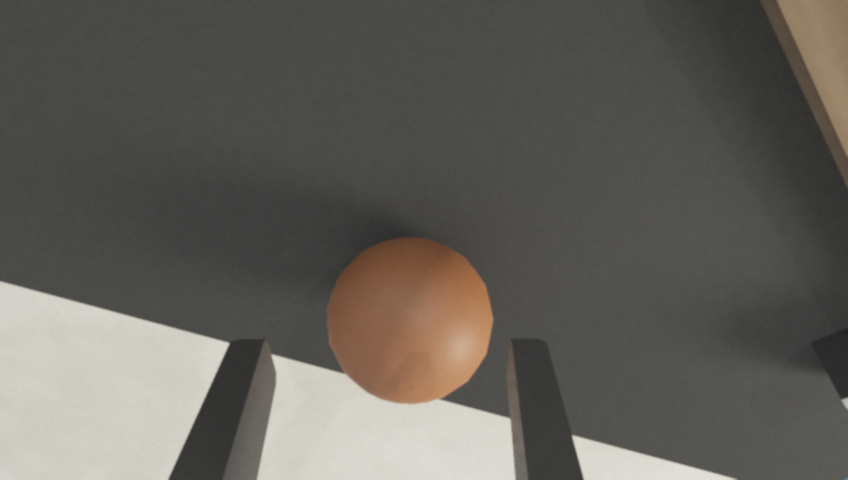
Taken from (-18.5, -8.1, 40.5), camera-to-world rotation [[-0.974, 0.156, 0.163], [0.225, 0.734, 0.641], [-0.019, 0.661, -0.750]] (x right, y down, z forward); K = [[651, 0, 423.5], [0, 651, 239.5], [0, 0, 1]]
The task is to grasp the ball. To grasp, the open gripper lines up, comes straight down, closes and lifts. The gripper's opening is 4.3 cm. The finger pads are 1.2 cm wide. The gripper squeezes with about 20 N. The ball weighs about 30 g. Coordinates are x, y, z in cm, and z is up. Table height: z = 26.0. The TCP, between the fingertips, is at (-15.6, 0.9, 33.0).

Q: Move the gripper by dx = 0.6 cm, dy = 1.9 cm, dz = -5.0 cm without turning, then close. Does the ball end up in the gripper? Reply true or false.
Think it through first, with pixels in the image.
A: Open fingertips: (316, 253) and (482, 252)
Their height above the table: 2.0 cm
Way in: clear.
The fingers overlap it by 1.8 cm from their tips.
They only catch its edge, so the first finger pushes it aside.
Answer: false
